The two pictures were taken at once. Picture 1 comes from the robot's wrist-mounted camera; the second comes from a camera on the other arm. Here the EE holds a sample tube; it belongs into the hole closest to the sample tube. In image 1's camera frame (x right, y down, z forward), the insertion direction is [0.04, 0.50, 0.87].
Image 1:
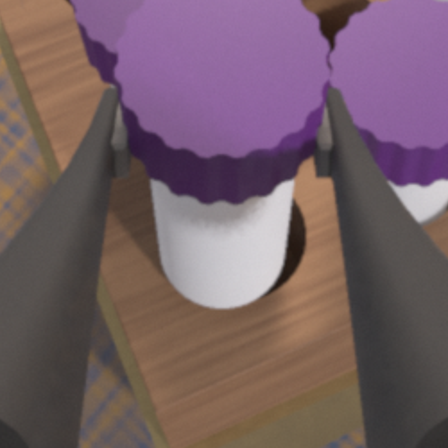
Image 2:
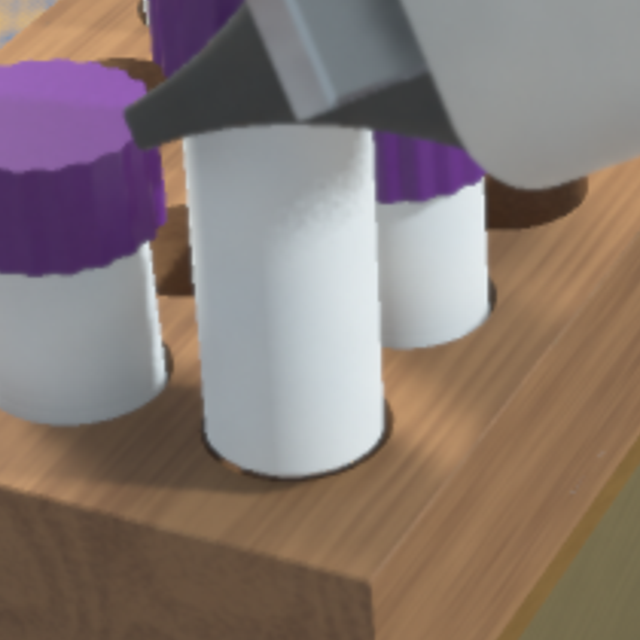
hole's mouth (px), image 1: (238,235)
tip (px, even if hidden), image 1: (222,249)
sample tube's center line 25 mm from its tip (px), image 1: (222,186)
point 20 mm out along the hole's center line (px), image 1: (234,187)
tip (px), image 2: (295,432)
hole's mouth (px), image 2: (297,424)
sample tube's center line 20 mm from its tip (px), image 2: (286,279)
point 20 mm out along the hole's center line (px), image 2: (283,277)
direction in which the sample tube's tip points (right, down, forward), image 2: [-0.06, 0.81, 0.59]
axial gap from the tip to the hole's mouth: 1.7 mm
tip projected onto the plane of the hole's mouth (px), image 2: (296,444)
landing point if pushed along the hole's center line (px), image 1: (222,253)
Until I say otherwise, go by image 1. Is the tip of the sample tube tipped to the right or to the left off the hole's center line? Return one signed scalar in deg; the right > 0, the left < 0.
-3
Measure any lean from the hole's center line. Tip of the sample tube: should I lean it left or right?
Right.
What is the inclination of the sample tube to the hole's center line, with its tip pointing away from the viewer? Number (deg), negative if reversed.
0
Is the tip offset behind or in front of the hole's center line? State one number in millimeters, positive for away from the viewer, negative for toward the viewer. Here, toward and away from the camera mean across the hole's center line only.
-2.7
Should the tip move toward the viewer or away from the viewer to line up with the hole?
away
